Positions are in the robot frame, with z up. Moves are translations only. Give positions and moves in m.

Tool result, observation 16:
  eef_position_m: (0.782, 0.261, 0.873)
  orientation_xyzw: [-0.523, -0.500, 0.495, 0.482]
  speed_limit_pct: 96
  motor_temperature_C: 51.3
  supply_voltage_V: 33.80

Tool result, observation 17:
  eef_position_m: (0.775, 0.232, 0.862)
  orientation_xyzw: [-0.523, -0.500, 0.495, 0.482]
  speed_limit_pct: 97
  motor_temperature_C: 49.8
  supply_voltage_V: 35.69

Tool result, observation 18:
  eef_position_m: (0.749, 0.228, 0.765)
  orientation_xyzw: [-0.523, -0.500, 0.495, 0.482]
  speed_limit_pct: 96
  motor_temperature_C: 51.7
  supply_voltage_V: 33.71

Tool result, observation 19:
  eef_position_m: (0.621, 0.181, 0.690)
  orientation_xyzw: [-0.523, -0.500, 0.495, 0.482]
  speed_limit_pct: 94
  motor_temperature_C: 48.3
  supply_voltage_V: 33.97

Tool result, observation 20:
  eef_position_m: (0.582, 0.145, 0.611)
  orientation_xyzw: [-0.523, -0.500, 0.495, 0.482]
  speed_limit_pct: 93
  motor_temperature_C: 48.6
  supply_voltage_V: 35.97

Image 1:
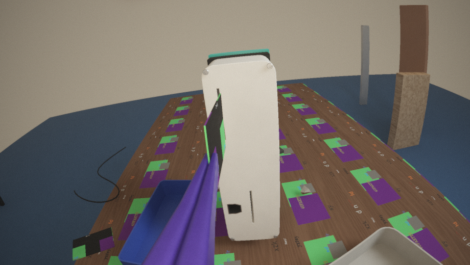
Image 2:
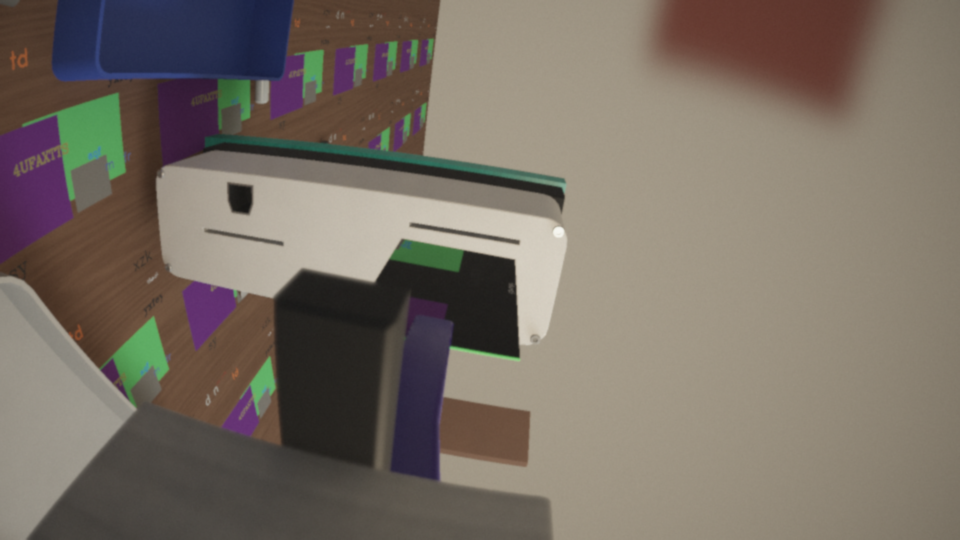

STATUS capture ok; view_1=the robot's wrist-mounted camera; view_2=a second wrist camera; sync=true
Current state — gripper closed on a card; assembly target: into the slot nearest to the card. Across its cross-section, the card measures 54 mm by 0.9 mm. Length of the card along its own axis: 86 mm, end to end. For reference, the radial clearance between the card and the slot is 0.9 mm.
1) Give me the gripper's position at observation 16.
(0.782, 0.261, 0.873)

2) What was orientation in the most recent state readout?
[-0.523, -0.500, 0.495, 0.482]

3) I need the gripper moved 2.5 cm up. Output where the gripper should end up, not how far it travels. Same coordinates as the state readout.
(0.582, 0.145, 0.636)
